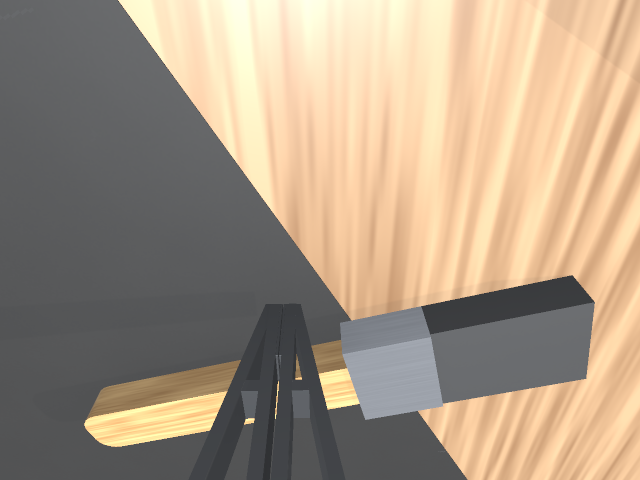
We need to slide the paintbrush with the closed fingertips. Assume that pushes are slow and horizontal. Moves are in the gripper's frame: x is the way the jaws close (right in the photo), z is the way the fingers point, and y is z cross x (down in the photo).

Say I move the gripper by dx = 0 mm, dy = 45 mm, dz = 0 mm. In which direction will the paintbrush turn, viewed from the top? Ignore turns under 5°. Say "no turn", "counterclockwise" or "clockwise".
counterclockwise

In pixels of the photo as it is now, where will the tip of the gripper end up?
(291, 410)

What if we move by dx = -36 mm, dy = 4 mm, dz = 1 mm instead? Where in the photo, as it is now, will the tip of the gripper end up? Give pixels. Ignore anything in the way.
(166, 324)

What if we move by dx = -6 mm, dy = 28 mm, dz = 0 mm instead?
(271, 379)

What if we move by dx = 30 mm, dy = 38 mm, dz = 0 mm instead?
(377, 396)
